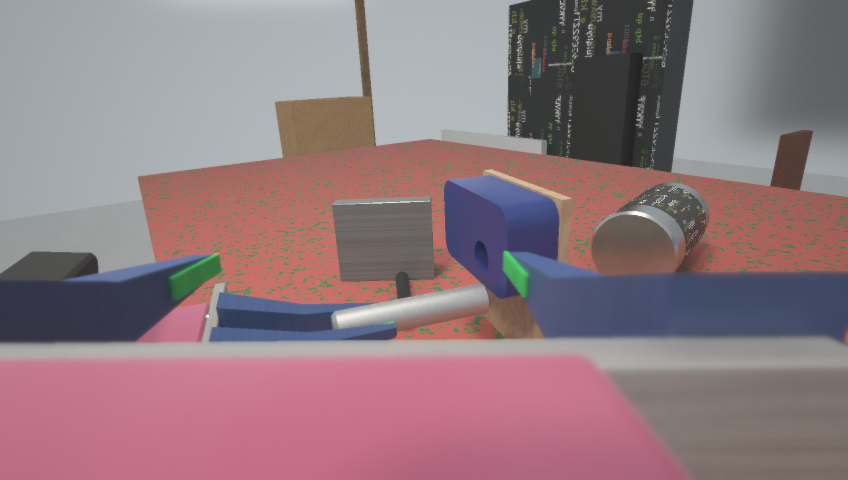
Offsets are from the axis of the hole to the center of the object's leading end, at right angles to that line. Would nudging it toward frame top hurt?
No
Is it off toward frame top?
No
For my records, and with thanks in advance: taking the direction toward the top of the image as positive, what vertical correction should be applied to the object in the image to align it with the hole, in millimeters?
+22.5 mm
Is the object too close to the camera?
Yes.
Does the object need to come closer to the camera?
No.
